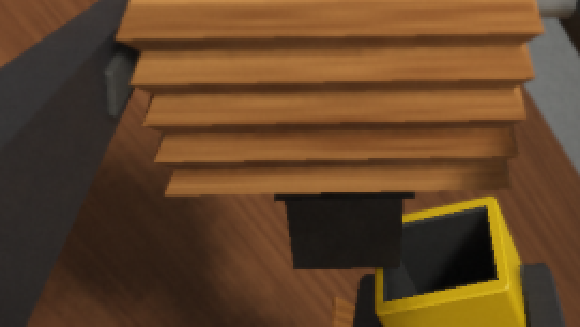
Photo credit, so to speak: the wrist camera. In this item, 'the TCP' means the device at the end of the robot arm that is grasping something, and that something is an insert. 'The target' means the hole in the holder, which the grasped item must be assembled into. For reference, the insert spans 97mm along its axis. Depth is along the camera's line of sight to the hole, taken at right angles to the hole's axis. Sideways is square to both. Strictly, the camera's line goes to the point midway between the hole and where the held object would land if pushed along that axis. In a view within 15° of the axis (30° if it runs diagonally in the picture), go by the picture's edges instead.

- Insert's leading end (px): [347, 235]
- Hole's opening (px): [437, 251]
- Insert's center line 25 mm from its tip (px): [345, 173]
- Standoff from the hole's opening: 6.9 mm
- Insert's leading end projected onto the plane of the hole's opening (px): [357, 254]
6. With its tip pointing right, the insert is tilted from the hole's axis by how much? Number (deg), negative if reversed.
-13.3
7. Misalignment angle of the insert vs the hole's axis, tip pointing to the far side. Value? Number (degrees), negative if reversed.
+15.6
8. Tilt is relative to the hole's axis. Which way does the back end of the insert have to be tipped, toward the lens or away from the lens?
Away from the lens
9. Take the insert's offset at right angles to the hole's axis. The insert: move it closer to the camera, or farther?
Closer
